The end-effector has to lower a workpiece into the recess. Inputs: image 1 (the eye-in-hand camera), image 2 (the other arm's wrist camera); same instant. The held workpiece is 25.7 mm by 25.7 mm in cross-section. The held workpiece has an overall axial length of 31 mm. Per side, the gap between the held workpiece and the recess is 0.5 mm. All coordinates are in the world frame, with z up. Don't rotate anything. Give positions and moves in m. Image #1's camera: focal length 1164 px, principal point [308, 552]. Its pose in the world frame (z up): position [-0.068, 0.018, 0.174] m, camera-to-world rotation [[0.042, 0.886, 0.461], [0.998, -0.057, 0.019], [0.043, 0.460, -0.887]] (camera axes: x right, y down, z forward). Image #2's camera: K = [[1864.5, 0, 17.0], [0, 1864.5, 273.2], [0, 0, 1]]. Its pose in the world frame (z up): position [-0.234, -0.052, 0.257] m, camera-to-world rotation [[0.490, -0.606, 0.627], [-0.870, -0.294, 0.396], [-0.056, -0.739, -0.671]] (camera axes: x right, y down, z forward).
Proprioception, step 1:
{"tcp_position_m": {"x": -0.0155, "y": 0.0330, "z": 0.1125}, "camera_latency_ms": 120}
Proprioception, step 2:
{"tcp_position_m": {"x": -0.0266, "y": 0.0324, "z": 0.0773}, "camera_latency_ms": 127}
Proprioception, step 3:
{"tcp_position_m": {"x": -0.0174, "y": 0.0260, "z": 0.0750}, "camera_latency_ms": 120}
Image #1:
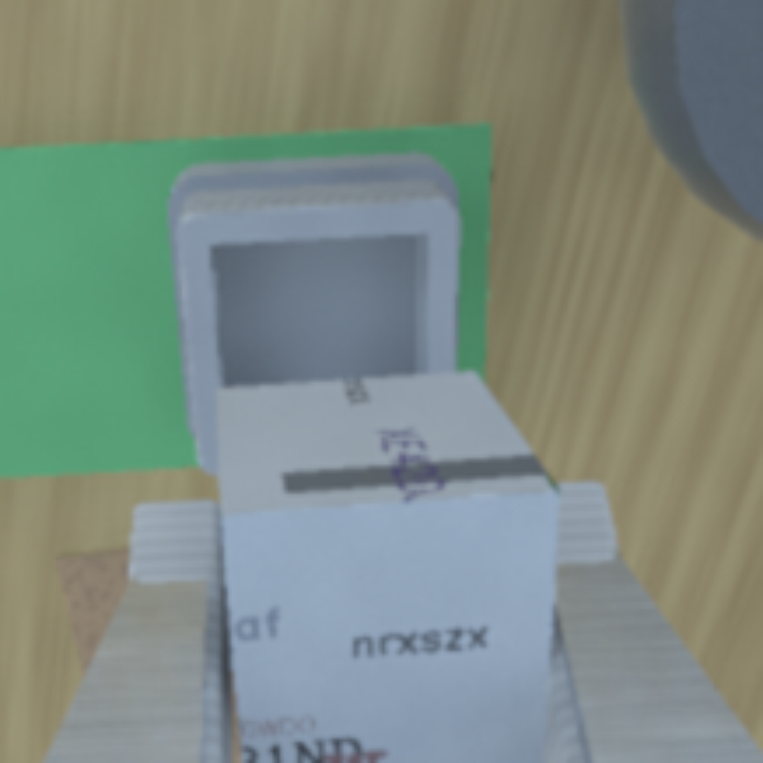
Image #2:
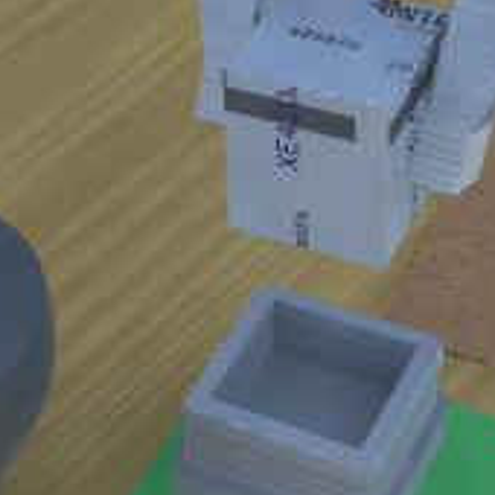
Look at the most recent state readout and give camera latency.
120 ms
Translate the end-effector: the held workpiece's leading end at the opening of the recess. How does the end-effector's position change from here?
{"x": -0.0062, "y": -0.0007, "z": -0.0329}
